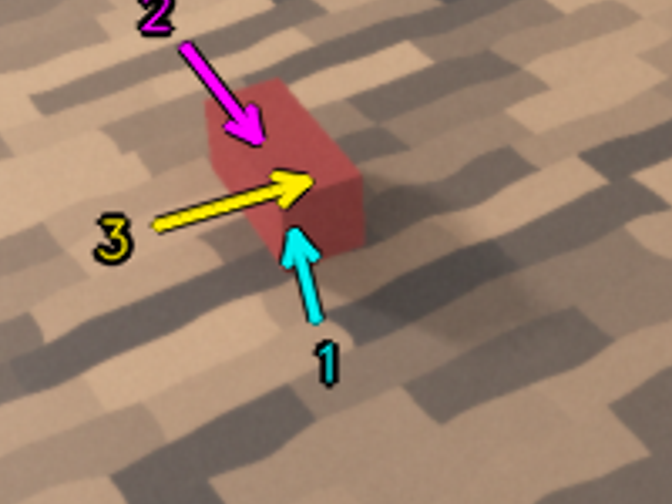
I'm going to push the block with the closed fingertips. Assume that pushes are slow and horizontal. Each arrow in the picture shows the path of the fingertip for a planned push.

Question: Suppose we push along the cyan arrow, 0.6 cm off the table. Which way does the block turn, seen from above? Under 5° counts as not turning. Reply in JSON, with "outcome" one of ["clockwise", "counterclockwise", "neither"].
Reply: {"outcome": "neither"}
